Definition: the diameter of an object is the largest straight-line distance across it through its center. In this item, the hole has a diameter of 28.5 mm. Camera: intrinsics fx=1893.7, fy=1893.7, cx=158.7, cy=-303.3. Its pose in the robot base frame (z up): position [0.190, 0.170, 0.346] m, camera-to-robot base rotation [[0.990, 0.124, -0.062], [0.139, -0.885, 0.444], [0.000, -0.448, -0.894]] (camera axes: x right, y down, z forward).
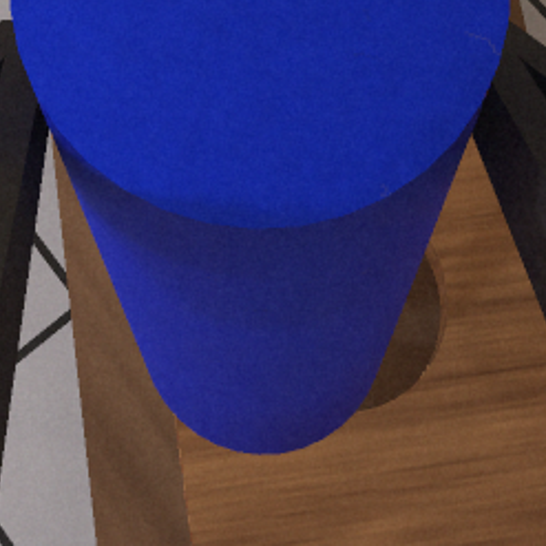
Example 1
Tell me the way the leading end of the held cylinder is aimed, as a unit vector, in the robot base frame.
[0.05, 0.00, -1.00]
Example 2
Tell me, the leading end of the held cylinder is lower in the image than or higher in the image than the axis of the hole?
Lower
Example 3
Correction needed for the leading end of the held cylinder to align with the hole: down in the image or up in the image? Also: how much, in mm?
7.3 mm up
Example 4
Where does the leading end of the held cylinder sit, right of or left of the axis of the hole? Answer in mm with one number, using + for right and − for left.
-11.4
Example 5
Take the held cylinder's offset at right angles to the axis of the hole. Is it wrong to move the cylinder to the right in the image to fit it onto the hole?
No
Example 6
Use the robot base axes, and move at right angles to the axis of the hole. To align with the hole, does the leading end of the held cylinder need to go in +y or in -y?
+y
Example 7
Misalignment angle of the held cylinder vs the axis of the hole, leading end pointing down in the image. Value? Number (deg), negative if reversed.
0
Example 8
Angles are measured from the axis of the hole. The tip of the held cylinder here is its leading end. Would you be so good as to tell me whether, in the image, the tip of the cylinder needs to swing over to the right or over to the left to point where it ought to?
It needs to swing 3° over to the left.
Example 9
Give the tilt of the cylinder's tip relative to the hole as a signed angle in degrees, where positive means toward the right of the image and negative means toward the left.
+3°
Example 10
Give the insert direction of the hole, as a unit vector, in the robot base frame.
[0.00, 0.00, -1.00]
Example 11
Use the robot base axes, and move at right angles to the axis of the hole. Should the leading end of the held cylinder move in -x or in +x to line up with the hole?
+x
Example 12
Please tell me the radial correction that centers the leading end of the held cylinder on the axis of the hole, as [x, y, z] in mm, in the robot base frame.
[10.3, 8.8, 0.0]
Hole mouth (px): (338, 296)
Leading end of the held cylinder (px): (261, 323)
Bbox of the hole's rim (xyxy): [228, 185, 447, 412]
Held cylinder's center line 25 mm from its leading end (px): (261, 286)
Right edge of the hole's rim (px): (447, 296)
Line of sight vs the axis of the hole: 10°
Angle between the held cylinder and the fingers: 35°
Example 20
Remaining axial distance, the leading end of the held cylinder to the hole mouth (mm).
Hard to tell when looking along the axis: about 7 to 33 mm. A look from the side would help.
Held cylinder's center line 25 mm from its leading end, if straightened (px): (273, 287)
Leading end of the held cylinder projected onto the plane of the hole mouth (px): (251, 355)
